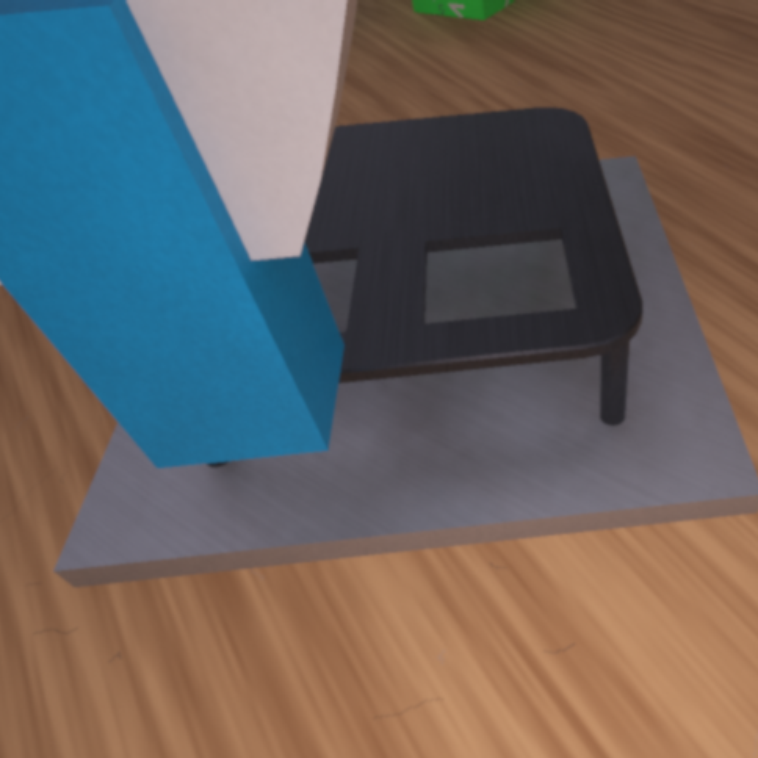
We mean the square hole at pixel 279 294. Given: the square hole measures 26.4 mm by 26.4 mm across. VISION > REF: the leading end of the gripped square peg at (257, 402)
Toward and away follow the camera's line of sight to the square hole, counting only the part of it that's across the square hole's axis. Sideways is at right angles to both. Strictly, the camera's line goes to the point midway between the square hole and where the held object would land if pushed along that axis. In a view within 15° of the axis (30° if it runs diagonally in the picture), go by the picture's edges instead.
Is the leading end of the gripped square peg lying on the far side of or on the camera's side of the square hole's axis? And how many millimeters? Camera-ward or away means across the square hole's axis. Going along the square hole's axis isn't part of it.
camera's side, 30.7 mm
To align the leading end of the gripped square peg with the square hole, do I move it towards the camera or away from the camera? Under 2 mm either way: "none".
away
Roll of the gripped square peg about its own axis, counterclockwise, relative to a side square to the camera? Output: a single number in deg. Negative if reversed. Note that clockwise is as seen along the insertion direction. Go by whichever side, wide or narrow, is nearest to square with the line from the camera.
-28
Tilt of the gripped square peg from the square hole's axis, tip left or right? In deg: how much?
0°
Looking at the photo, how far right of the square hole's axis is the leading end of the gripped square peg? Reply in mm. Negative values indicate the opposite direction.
-10.6
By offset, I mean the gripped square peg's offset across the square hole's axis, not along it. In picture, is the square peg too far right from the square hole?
No
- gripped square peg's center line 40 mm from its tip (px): (68, 72)
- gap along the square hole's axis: 2.7 mm
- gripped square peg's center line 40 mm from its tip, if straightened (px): (68, 72)
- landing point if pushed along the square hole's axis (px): (265, 416)
